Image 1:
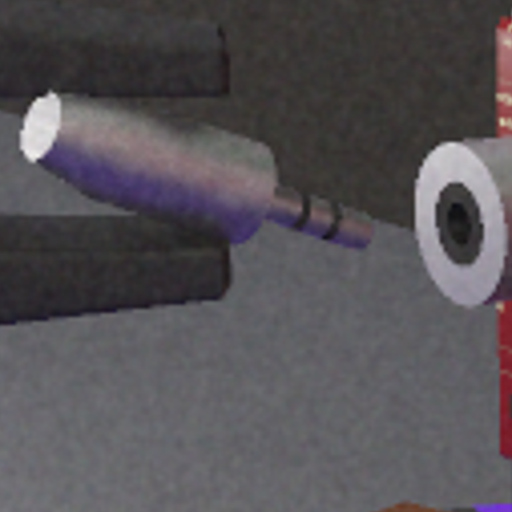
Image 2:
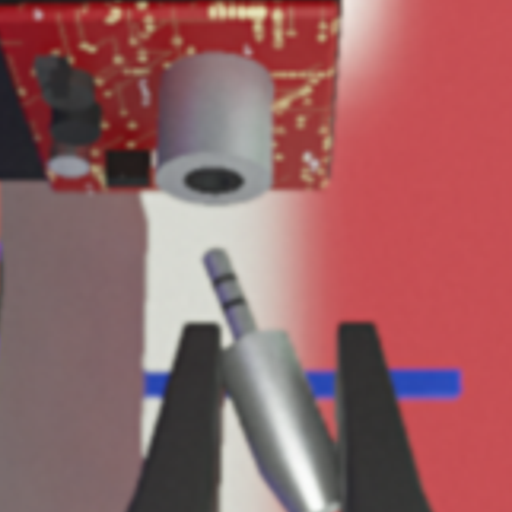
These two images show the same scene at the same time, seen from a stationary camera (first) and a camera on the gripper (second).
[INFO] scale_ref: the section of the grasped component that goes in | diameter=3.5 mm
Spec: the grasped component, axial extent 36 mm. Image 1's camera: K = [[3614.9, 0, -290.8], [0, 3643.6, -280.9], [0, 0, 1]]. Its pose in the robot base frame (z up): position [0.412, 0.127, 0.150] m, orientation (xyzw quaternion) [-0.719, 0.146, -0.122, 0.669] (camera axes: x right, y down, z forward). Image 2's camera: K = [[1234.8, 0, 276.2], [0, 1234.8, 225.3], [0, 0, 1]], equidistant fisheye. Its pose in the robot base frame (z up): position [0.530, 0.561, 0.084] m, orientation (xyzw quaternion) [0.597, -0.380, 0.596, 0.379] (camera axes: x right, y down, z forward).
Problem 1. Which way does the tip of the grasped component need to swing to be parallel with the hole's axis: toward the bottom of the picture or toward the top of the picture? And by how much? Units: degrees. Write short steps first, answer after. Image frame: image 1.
Tip at (366, 234)
30 mm back along its center line: (100, 145)
If it were straight, that would be at (84, 266)
The difference has a component of 118.6 px toward the top of the picture
At about 11.15 px/mm, that's 118.6 / 11.15 = 10.6 mm
Its rear end leans asin(10.6 / 30) = 21° that way, so its tip points toward the bottom of the picture
=> 21° up
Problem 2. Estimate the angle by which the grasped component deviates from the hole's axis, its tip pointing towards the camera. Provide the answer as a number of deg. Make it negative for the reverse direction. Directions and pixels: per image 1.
-5
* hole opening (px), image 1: (459, 224)
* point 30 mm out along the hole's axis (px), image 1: (182, 256)
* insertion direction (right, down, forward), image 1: [0.93, -0.05, 0.37]
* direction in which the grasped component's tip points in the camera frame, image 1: [0.88, 0.32, 0.36]
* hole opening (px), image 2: (213, 180)
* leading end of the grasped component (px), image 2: (212, 251)
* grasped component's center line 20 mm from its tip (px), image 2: (269, 391)
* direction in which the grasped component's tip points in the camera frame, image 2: [-0.36, -0.84, 0.41]
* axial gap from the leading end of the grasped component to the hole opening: 10.2 mm
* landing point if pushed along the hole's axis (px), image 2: (214, 180)
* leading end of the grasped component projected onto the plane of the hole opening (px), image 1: (458, 223)
